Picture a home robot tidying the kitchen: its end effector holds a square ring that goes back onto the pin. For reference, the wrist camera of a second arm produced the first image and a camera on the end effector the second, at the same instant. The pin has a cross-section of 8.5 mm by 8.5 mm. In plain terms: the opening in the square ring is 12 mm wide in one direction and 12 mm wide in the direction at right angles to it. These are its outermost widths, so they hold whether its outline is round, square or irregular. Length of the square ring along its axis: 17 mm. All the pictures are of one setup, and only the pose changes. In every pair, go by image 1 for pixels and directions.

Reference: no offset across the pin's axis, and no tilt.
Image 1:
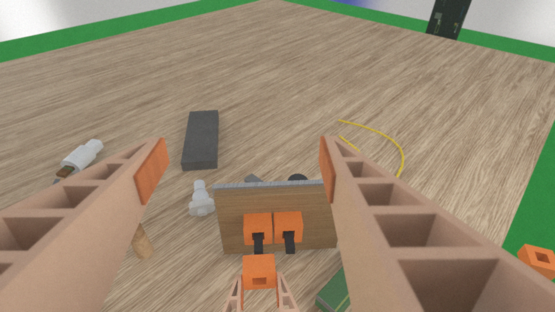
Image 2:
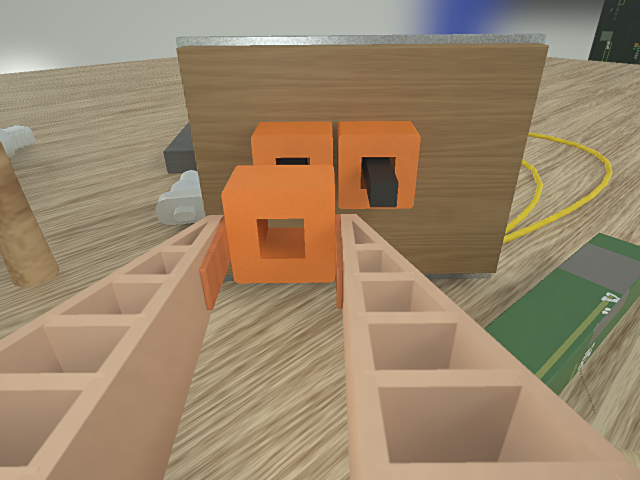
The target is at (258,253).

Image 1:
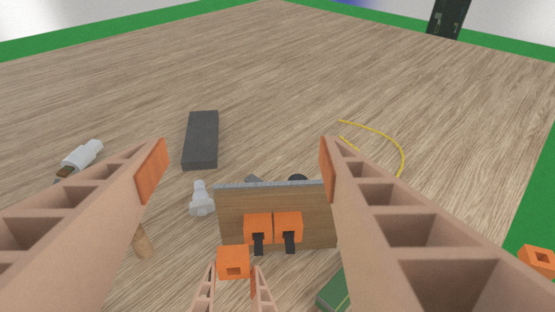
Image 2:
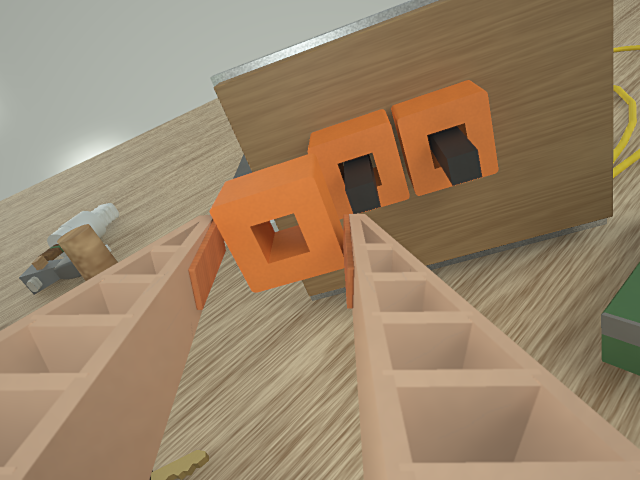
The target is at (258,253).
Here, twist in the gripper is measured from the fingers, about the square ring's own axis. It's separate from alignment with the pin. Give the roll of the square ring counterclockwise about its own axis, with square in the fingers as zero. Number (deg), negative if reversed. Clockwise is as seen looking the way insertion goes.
18

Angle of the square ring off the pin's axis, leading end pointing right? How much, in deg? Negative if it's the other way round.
-1

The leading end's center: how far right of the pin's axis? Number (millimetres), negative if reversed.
-22.6
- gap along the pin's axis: 1.6 mm

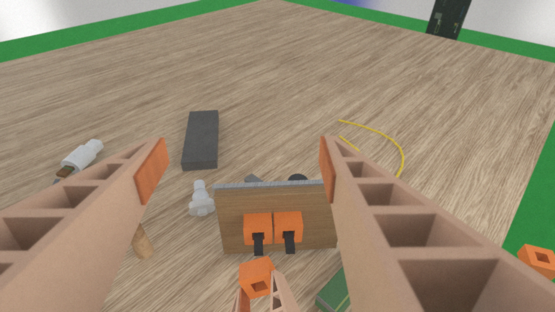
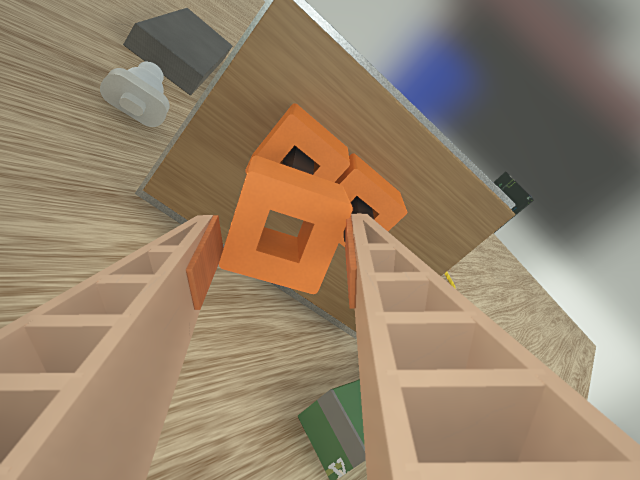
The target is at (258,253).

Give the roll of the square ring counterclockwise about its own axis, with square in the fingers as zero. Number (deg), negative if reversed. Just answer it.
-22

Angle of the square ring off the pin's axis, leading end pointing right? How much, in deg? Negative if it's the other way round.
0

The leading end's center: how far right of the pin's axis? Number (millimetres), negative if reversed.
-0.1
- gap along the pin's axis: 14.3 mm
